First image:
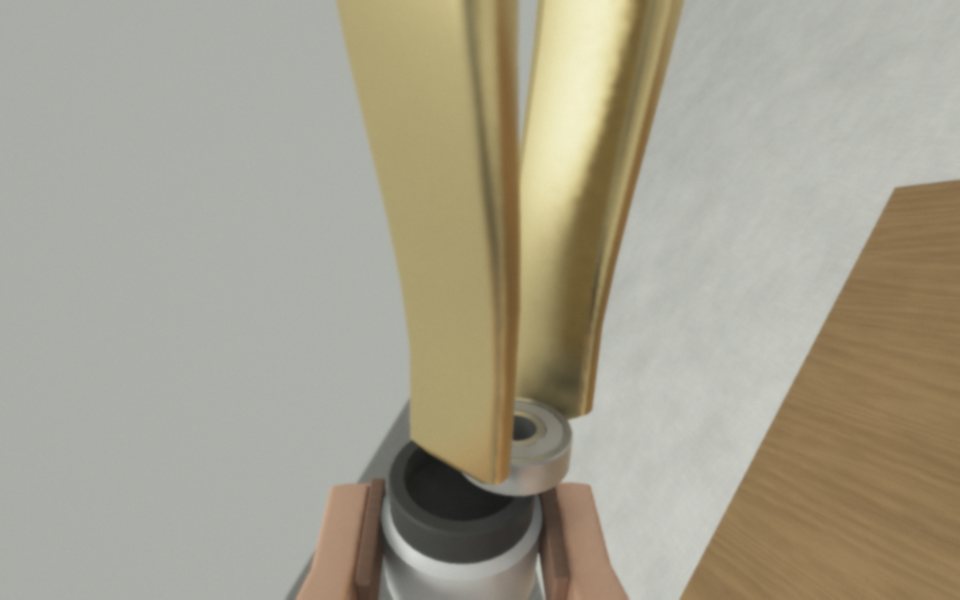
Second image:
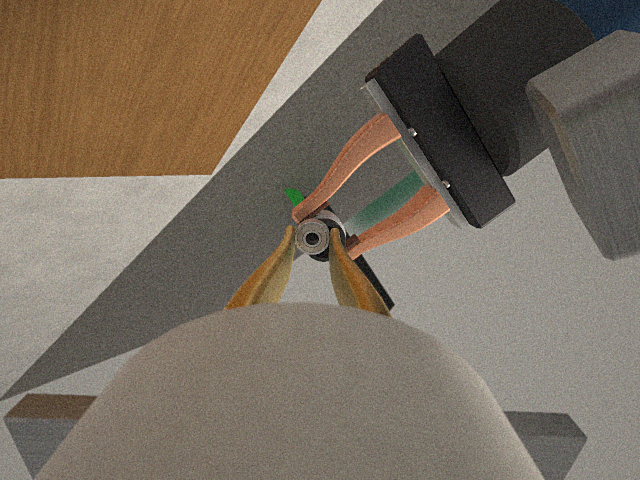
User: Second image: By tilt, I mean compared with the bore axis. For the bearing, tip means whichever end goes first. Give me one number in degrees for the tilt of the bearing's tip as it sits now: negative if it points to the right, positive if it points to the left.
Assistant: -7°
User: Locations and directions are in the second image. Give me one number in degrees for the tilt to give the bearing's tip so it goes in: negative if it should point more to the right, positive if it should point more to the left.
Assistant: +7°
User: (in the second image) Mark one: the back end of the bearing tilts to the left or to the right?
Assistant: left
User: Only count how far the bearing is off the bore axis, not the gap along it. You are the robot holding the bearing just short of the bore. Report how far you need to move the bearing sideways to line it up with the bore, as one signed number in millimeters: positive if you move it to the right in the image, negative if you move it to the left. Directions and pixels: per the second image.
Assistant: +5 mm
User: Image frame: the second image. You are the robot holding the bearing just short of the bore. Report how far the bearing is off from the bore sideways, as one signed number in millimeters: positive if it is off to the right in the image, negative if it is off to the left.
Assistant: -5 mm
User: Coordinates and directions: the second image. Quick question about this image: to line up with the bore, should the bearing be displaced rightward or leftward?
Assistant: It should be displaced rightward.
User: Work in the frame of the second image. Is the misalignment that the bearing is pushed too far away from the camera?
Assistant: No
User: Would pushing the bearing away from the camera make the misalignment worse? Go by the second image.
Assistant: No
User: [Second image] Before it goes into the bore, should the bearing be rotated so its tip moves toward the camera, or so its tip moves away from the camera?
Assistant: It should be rotated so its tip moves away from the camera.
